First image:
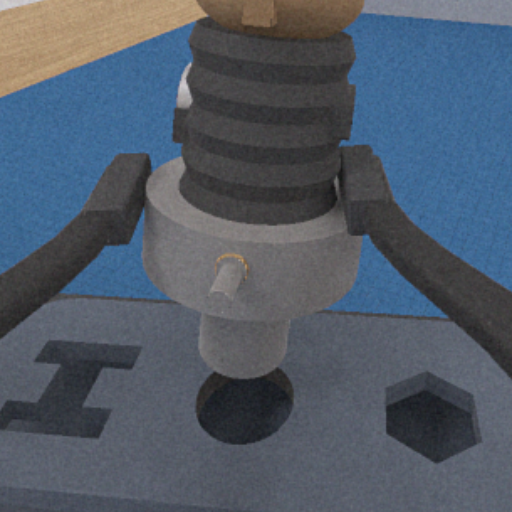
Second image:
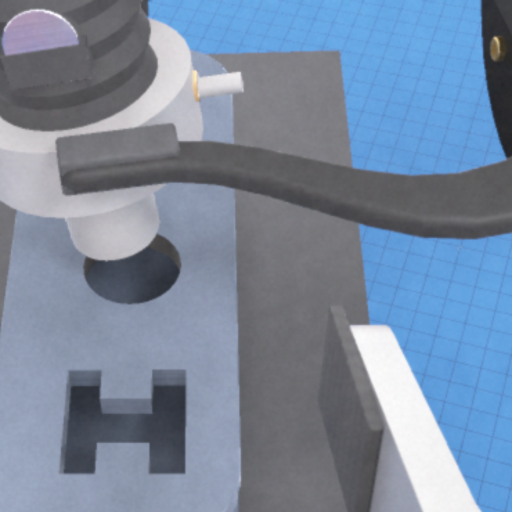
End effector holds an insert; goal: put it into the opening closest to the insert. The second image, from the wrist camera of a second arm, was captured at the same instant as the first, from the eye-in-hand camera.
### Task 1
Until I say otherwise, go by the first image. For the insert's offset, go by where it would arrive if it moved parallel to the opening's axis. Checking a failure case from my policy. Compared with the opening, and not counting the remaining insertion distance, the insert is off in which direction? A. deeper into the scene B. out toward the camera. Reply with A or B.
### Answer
A
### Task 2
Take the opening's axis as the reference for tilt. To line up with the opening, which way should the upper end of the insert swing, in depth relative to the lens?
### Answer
Toward the lens
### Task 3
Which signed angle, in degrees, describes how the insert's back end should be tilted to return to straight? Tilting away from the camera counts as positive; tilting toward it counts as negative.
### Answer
-6°
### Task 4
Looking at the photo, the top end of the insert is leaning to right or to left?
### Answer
right
